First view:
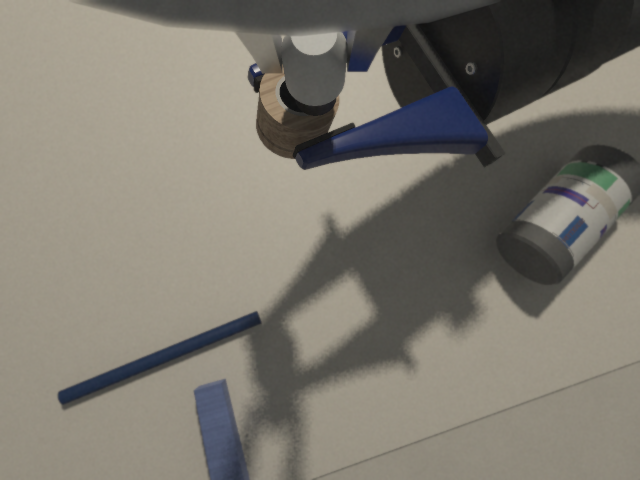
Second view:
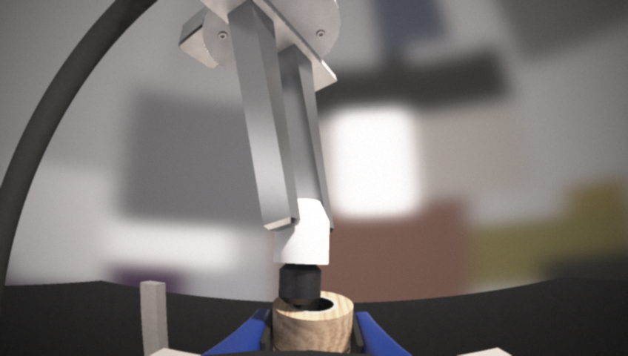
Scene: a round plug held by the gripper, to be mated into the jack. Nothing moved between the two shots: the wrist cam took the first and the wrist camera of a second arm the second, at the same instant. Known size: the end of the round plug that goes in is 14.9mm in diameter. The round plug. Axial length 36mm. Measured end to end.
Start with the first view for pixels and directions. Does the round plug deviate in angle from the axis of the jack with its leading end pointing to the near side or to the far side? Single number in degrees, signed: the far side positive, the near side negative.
10

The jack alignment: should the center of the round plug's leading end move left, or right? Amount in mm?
5.8 mm left

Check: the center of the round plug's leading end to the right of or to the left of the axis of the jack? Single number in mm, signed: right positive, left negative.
5.8

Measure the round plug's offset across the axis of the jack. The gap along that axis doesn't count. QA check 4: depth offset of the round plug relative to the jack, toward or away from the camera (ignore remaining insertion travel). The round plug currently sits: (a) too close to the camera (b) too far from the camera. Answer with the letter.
a

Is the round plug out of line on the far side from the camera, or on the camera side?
On the camera side, 1.1 mm.
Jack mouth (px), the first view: [300, 94]
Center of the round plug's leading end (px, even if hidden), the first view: [315, 99]
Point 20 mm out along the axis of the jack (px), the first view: [310, 55]
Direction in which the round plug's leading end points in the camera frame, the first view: [0.00, 0.16, 0.99]
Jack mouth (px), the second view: [313, 303]
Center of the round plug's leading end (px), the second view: [299, 302]
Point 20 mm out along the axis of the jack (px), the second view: [314, 250]
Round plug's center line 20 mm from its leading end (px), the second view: [301, 246]
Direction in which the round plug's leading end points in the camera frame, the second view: [-0.03, 0.97, -0.26]
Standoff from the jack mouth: 1.5 mm
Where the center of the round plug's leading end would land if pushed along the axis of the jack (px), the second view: [299, 306]
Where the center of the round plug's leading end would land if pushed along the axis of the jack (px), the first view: [314, 101]
